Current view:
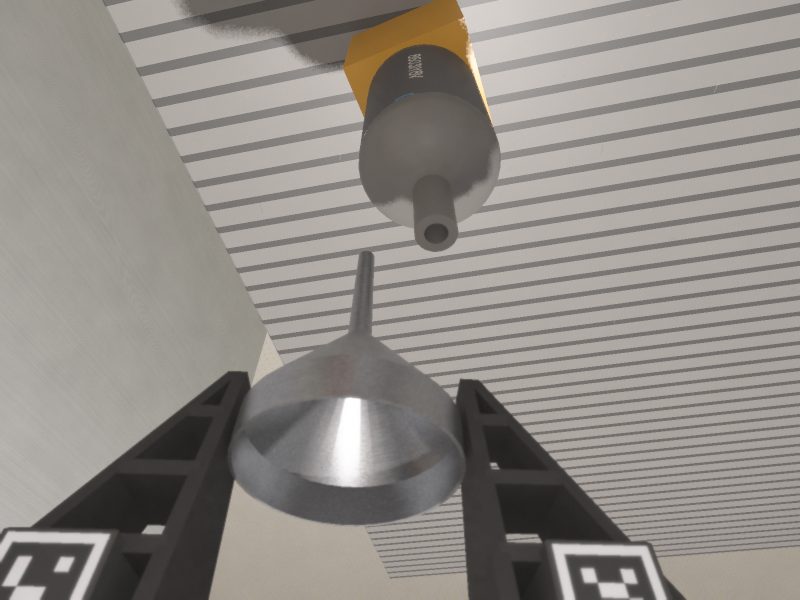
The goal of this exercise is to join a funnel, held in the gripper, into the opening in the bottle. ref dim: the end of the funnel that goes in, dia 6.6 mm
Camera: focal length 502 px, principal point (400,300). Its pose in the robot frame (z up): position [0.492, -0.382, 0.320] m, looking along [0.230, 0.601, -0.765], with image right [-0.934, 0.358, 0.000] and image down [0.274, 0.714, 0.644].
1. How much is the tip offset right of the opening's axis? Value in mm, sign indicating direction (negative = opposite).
-22.8
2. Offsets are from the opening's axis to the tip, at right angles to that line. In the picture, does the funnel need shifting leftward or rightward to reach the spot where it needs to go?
It needs shifting rightward.
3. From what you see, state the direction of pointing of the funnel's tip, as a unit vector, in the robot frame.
[0.00, 0.00, -1.00]
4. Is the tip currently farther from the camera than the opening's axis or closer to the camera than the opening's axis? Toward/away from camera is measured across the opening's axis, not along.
farther
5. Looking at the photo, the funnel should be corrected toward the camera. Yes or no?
Yes
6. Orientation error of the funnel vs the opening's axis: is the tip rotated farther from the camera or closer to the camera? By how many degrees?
0°
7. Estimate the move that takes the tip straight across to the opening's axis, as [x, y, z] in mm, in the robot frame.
[-24.3, 0.1, 0.0]
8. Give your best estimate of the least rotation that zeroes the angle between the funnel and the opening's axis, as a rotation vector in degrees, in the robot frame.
[0, 0, 0]
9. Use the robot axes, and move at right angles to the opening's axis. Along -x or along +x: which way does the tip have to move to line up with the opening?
-x
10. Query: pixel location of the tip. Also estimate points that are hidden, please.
(366,257)
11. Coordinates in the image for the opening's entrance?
(436,233)
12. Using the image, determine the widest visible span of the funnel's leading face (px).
16 px
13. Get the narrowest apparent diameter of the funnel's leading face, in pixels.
13 px
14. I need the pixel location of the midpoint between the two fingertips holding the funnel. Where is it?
(354,387)
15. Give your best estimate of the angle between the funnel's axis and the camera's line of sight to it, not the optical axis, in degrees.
35°
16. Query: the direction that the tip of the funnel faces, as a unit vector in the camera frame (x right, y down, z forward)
[0.00, -0.64, 0.77]
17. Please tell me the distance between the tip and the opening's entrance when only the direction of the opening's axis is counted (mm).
1.0 mm
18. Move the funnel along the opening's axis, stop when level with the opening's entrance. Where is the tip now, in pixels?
(366,255)
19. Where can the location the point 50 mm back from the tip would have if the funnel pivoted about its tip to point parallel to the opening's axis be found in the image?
(356,371)
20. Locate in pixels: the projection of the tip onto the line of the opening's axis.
(436,235)
